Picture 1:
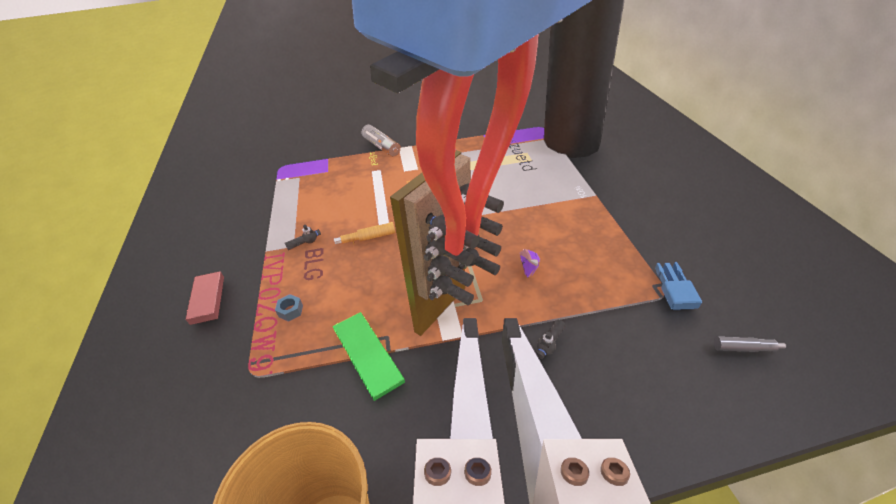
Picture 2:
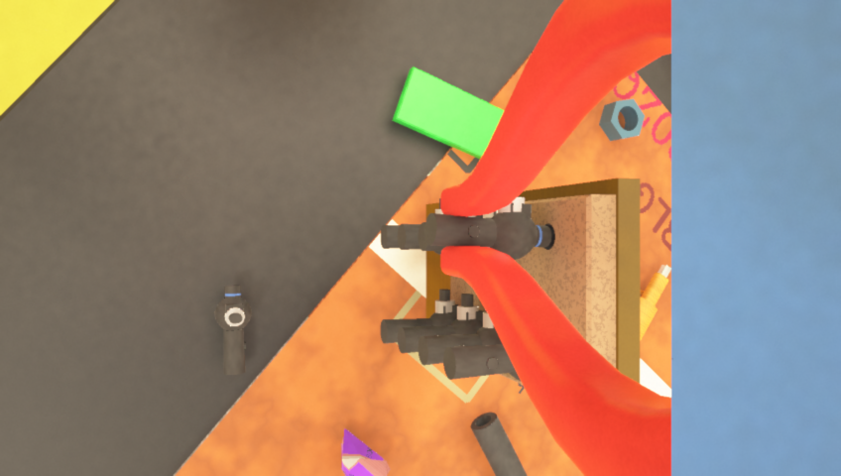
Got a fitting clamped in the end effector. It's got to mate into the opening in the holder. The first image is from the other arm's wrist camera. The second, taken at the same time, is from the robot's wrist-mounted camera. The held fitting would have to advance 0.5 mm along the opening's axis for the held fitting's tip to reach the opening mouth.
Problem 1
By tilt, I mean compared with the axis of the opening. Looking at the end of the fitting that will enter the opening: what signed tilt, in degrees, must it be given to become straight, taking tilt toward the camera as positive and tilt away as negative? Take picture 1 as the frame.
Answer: 2°
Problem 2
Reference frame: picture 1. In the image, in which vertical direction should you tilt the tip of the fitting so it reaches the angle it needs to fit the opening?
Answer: Down
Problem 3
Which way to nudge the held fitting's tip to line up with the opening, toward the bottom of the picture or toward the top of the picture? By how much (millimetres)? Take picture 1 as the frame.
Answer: 0.2 mm up
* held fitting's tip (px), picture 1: [429, 218]
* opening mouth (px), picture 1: [429, 218]
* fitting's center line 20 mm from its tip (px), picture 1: [454, 231]
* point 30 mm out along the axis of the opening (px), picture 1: [468, 236]
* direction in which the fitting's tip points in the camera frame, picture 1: [-0.75, -0.43, 0.50]
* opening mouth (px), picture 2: [547, 236]
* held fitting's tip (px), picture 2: [546, 236]
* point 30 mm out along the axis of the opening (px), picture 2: [451, 236]
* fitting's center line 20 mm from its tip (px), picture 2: [483, 232]
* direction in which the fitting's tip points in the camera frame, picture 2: [0.93, 0.06, 0.37]
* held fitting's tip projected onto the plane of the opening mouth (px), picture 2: [547, 236]
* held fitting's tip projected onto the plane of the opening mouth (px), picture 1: [429, 218]
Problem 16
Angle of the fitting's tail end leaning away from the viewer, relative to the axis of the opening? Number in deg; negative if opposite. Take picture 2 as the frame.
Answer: 0
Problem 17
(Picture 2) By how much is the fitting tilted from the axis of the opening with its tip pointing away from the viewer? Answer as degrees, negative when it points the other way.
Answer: 0
